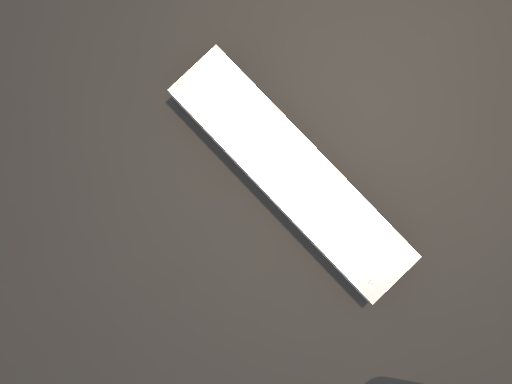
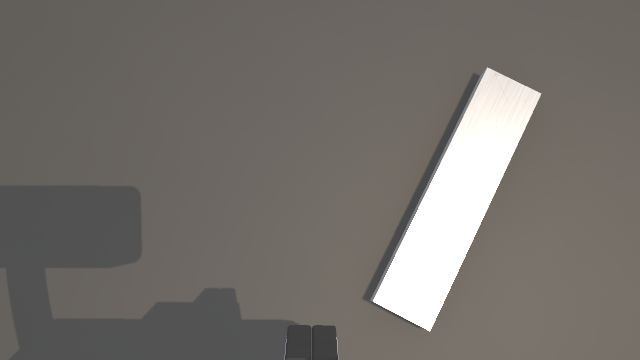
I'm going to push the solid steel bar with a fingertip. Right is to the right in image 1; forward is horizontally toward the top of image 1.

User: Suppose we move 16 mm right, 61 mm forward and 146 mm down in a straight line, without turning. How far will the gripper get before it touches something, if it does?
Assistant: About 119 mm
